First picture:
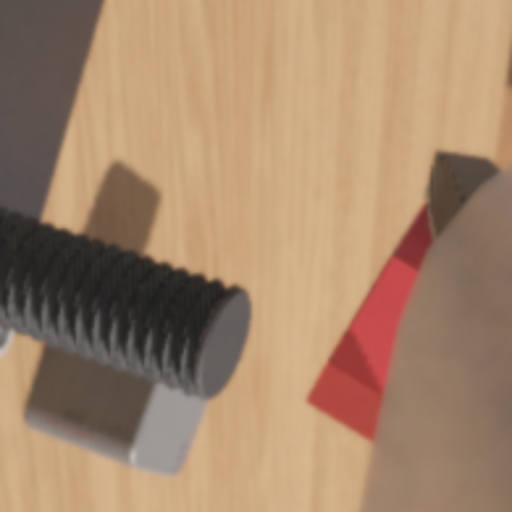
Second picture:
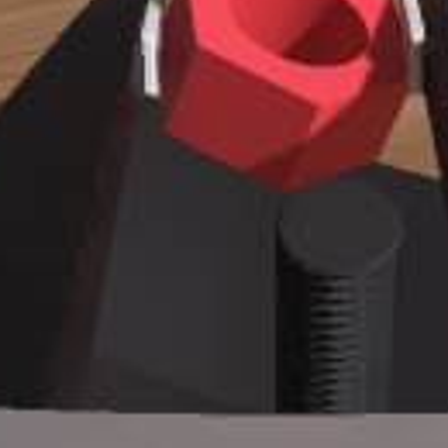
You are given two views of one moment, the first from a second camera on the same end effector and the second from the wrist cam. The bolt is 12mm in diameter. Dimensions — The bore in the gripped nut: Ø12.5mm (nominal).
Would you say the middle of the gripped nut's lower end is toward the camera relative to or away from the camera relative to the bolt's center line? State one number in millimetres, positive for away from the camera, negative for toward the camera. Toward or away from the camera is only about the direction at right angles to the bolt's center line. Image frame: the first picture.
0.8
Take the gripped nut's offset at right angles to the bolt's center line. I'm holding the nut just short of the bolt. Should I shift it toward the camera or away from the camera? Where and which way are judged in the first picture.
I should shift it toward the camera.
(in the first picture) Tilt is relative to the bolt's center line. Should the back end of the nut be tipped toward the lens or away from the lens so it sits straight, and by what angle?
Toward the lens, 14°
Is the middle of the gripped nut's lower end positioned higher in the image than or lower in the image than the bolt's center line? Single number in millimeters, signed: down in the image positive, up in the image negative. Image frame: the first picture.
-8.0
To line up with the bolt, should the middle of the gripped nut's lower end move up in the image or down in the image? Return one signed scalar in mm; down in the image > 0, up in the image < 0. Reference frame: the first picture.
8.0
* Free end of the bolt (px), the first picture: x=227, y=345
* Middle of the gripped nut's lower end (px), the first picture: x=363, y=302
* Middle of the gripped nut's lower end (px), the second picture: x=264, y=105
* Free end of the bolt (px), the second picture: x=339, y=223
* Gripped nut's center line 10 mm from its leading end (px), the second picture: x=298, y=20
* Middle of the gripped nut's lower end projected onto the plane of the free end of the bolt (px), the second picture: x=264, y=187
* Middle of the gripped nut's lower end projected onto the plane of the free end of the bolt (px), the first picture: x=256, y=267
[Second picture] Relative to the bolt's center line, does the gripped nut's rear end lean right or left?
Right
